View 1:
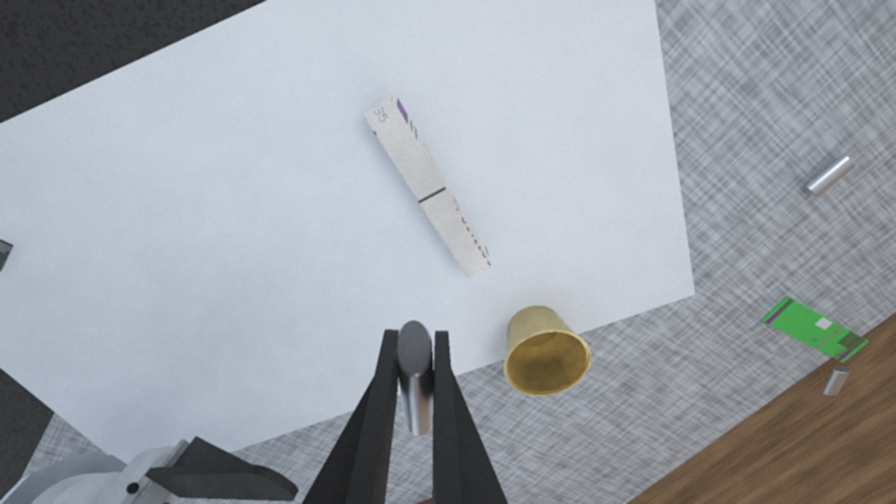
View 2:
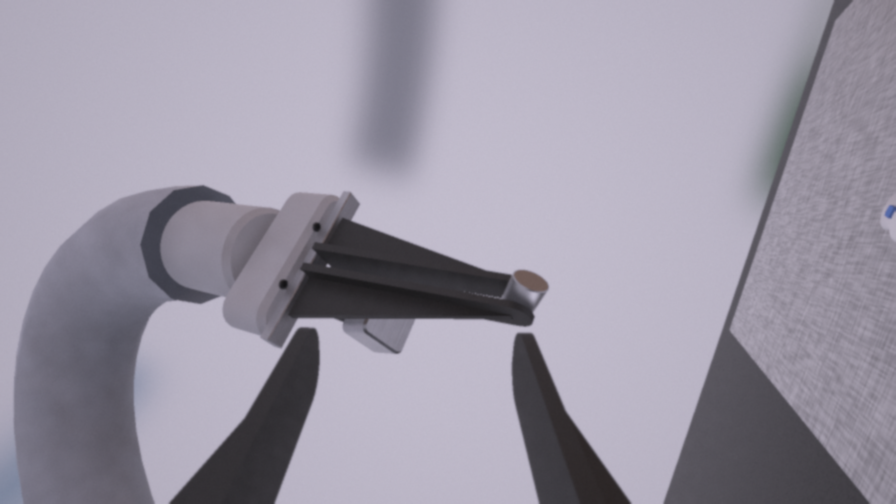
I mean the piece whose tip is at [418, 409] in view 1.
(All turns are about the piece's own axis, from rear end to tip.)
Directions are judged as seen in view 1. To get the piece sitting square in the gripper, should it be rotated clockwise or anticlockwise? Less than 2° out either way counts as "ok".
Clockwise
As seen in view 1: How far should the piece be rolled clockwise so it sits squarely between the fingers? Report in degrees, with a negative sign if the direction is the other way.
4.4
